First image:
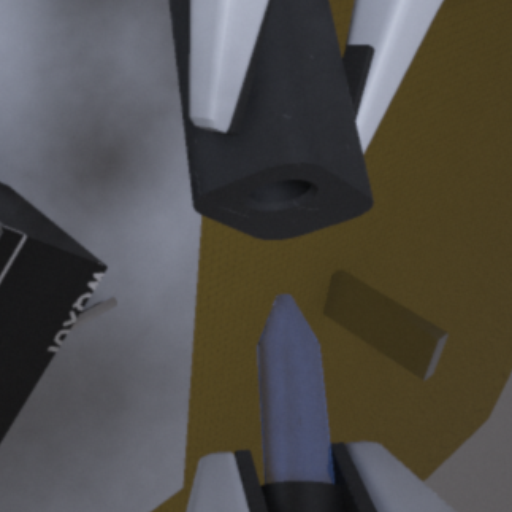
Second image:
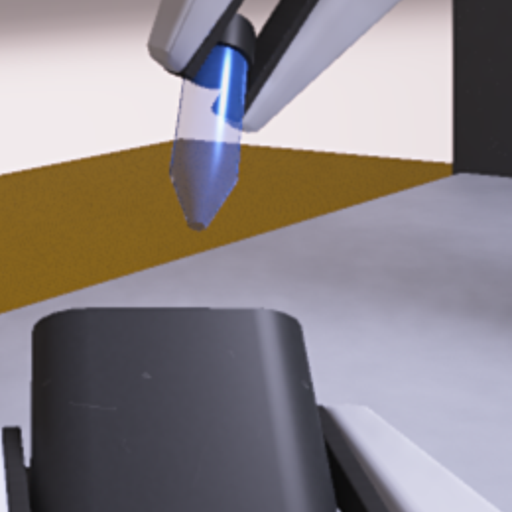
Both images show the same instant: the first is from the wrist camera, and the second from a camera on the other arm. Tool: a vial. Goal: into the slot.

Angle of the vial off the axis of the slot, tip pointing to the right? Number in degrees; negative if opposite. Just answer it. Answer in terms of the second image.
-11

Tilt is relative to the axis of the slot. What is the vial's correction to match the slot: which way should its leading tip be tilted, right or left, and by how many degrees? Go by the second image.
Right, 11 degrees
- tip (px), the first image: [283, 296]
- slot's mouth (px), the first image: [281, 196]
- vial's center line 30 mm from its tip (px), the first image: [300, 499]
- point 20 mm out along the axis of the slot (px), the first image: [300, 312]
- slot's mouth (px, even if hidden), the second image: [200, 343]
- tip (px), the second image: [197, 226]
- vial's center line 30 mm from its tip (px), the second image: [216, 59]
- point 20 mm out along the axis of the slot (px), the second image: [184, 203]
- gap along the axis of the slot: 17.3 mm
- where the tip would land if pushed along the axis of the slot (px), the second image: [212, 348]
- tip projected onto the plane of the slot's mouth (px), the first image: [267, 196]

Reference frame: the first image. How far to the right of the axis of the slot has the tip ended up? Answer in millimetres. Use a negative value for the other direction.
-2.1

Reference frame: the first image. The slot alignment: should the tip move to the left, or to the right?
right
